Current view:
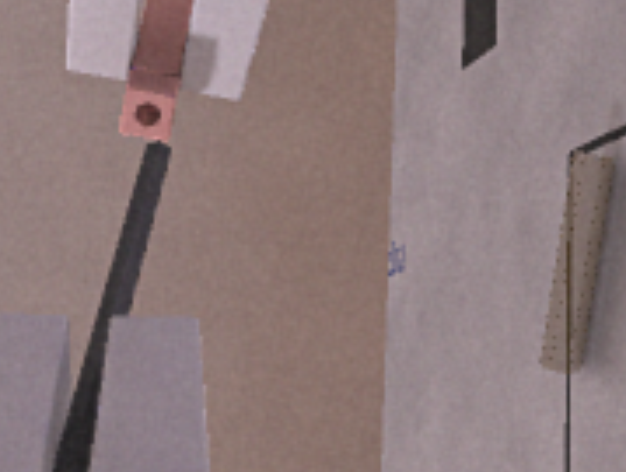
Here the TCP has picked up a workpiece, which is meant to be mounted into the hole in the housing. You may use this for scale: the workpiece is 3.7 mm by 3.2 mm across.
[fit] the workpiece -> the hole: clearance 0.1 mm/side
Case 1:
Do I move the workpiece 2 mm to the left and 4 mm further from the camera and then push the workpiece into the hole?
No. Tilt the workpiece's tail end 3° to the right, pivoting on its tip. Then make that move, and guide it straight in.
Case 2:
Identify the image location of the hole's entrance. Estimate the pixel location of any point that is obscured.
(147, 114)
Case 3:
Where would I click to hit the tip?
(158, 151)
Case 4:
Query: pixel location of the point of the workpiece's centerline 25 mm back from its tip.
(128, 260)
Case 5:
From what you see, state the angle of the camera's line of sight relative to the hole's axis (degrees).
28
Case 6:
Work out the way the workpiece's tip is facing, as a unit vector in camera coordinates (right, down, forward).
[0.07, -0.48, 0.87]
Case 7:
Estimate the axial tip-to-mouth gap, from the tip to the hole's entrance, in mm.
16
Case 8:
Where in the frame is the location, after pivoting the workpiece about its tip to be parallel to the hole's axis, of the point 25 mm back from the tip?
(139, 258)
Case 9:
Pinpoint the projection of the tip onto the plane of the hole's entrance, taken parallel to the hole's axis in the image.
(168, 93)
